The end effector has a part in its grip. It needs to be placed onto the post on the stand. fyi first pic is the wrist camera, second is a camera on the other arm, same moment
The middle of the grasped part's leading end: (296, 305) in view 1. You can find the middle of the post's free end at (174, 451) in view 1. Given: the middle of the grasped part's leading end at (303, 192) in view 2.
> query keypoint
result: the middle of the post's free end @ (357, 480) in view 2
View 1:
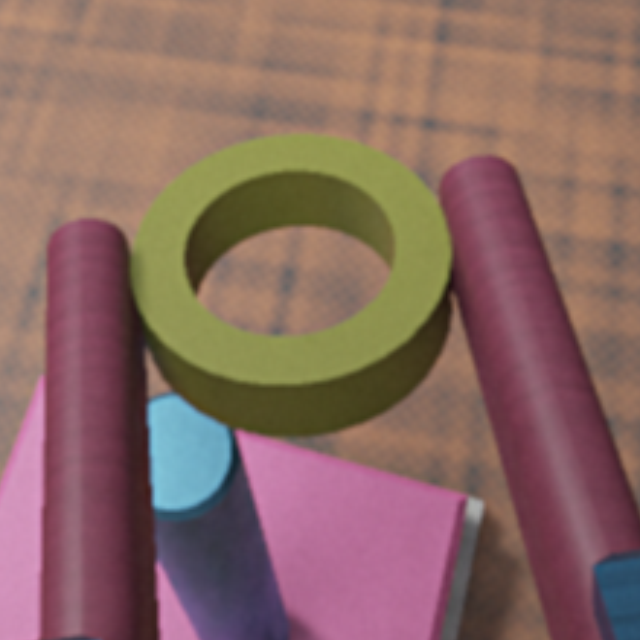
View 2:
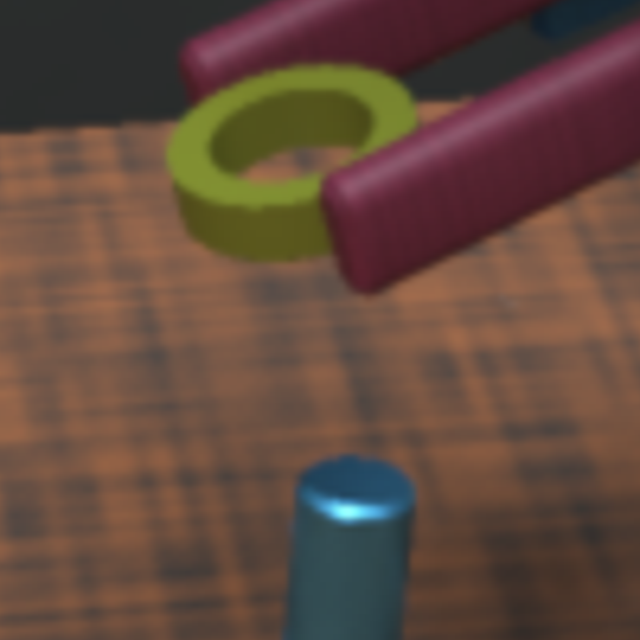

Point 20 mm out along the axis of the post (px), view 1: (132, 342)
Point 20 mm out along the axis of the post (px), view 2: (381, 232)
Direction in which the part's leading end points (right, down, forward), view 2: [0.21, 0.79, 0.57]
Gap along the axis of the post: 18.7 mm
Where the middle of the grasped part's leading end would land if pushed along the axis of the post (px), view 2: (283, 421)
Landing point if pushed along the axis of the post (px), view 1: (312, 413)
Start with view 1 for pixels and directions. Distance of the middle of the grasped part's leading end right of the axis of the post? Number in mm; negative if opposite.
9.7
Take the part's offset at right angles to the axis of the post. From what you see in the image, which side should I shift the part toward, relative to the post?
The left
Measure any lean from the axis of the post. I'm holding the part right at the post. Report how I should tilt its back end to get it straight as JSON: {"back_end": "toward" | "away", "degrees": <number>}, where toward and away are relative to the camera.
{"back_end": "toward", "degrees": 16}
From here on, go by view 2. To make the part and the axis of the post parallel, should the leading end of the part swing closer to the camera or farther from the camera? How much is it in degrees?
Closer, 8°
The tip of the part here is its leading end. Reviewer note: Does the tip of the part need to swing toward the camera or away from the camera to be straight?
The tip needs to swing 8° toward the camera.
